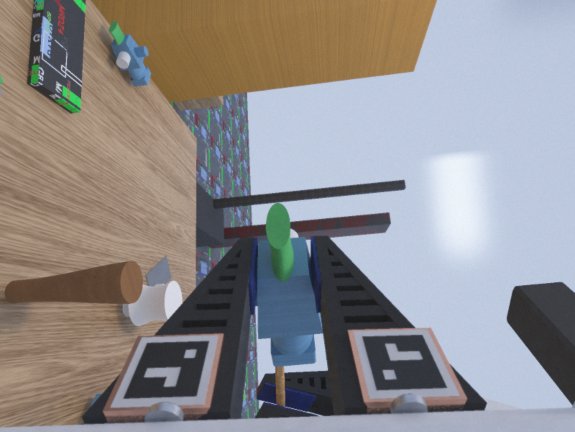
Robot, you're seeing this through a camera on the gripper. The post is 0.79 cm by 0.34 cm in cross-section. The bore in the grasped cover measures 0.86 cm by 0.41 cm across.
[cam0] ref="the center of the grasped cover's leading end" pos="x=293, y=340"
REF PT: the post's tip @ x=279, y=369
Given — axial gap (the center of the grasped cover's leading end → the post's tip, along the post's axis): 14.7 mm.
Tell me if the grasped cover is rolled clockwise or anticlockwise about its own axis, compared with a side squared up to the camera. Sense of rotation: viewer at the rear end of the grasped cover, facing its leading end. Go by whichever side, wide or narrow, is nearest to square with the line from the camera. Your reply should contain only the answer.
Clockwise
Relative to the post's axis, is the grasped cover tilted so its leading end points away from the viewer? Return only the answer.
Yes
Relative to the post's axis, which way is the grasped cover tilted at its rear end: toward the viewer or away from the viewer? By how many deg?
13.2° toward
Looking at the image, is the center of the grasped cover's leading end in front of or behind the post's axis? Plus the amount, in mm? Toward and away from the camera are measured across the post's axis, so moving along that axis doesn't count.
0.7 mm behind
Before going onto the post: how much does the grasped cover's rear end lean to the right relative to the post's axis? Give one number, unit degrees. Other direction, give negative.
-4.2
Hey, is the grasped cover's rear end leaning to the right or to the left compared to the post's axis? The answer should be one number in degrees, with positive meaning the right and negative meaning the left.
-4.2
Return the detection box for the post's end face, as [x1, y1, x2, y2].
[276, 362, 282, 376]
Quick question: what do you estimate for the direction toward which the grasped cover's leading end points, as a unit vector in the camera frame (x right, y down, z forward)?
[0.07, 0.76, 0.65]
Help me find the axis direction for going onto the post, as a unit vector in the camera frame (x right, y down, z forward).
[0.01, 0.89, 0.46]
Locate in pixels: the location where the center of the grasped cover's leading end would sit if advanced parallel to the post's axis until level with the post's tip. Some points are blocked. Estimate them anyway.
x=293, y=367
